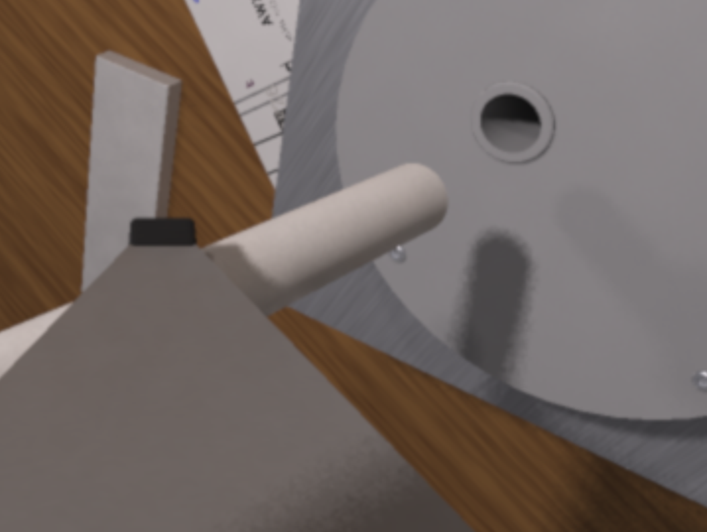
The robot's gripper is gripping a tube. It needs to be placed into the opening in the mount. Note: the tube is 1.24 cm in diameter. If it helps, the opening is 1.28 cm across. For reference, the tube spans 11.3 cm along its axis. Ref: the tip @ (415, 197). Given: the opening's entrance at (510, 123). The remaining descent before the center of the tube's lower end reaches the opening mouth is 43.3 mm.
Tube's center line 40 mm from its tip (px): (279, 261)
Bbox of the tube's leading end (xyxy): [384, 163, 447, 231]
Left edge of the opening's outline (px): (480, 116)
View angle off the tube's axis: 33°
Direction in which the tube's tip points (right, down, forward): [0.68, -0.23, 0.70]
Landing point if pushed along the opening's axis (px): (509, 123)
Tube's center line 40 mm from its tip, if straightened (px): (293, 293)
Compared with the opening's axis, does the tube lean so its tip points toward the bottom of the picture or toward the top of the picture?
Down
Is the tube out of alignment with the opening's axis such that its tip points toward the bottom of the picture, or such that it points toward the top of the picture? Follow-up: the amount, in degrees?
Down, 6°
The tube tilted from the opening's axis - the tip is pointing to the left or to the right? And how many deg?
Right, 4°
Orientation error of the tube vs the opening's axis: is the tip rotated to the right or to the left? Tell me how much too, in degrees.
Right, 4°
